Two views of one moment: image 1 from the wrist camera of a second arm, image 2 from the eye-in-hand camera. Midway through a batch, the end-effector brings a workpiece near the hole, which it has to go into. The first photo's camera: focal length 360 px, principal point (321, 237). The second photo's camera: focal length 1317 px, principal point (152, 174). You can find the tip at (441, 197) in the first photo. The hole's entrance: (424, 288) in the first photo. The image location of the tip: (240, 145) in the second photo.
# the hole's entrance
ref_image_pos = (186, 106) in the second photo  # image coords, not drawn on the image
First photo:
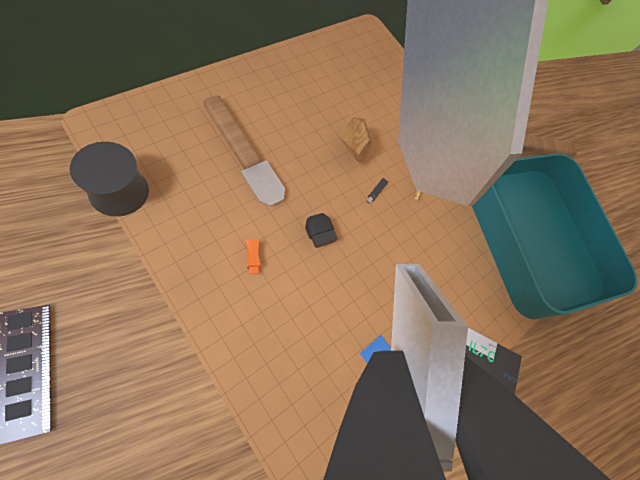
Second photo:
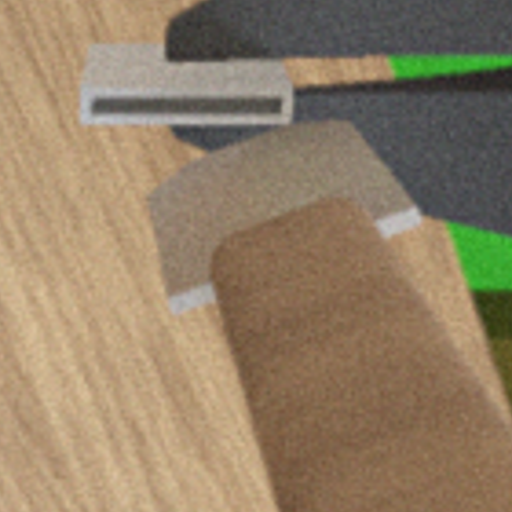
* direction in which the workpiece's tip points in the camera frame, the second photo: [-0.07, -0.30, 0.95]
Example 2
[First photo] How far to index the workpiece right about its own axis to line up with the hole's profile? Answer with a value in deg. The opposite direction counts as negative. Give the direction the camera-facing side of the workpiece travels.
-21
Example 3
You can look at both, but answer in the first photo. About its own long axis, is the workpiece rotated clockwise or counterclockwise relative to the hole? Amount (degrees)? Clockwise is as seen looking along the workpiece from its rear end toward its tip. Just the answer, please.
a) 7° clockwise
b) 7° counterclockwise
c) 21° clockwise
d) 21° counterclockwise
d
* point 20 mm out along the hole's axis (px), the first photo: (432, 183)
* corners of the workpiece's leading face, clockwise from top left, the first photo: (416, 190), (420, 190), (472, 205), (467, 206)
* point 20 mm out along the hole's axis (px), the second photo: (190, 147)
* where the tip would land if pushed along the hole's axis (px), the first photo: (432, 302)
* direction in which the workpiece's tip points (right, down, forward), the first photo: [0.00, 0.95, 0.31]
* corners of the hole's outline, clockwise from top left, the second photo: (90, 96), (282, 96), (282, 115), (90, 115)
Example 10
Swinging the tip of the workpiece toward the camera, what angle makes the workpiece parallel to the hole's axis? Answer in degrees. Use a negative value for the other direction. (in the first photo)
4
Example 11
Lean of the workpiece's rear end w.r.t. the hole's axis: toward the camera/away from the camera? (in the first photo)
toward
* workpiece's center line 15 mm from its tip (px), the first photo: (452, 98)
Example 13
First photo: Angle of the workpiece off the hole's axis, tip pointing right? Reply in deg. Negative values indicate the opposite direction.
-1
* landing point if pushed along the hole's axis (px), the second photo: (232, 107)
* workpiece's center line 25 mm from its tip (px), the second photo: (270, 211)
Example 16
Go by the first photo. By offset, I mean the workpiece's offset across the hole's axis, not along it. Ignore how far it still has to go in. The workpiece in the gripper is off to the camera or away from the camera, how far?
To the camera, 6.2 mm.
